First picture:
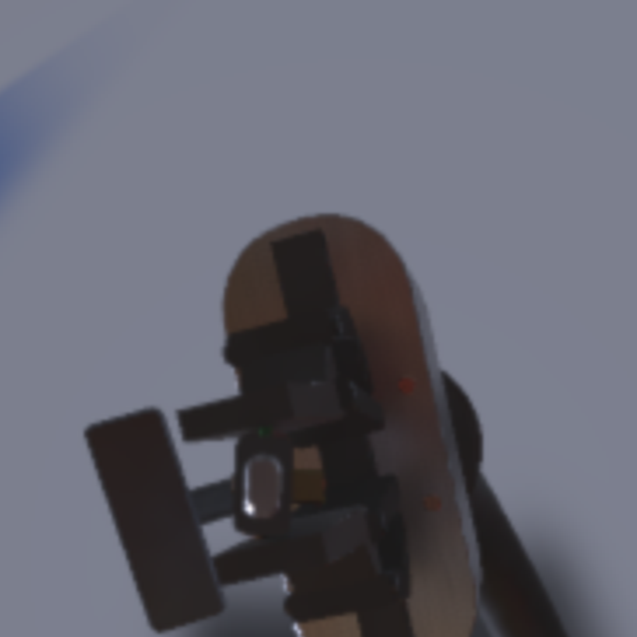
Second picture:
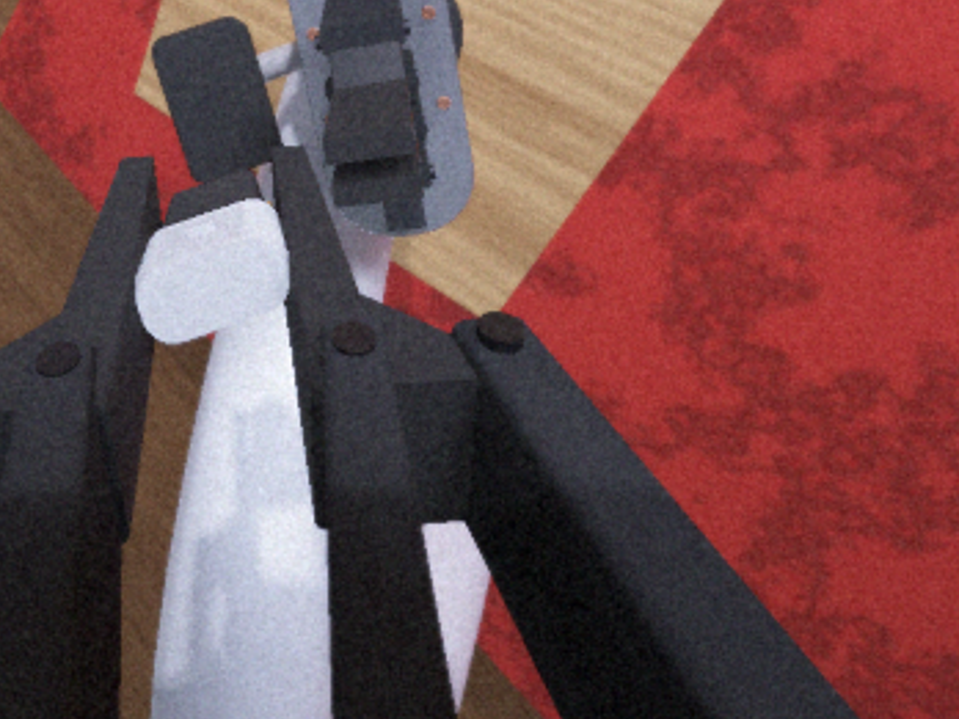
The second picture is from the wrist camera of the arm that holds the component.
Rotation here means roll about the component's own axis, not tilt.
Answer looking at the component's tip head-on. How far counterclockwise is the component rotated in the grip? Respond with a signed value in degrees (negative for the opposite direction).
-15
